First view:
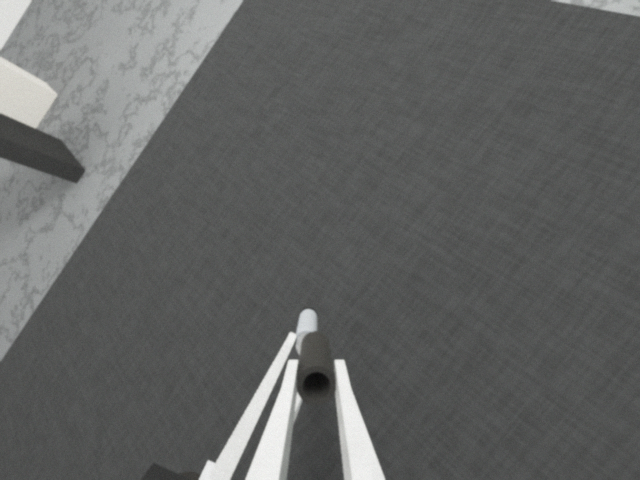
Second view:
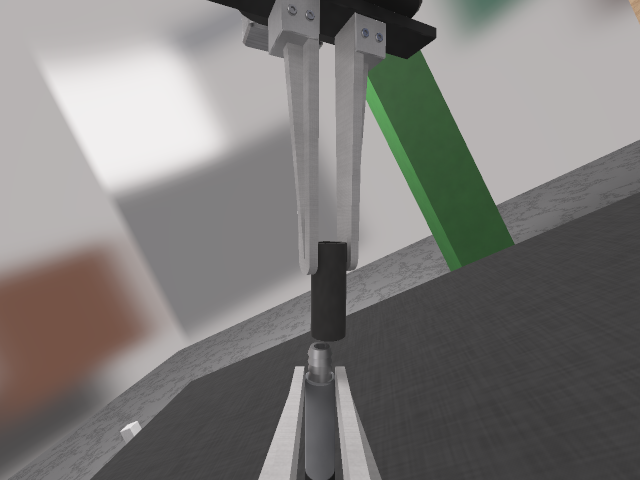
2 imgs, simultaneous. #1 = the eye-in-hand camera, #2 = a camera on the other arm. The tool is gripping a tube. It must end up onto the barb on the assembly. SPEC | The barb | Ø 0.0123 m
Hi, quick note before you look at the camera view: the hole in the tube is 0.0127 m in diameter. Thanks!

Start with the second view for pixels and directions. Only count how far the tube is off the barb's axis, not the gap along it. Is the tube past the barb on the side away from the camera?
Yes

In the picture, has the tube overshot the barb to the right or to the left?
It has overshot to the right.

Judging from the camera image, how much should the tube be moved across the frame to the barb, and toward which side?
4 mm toward the left
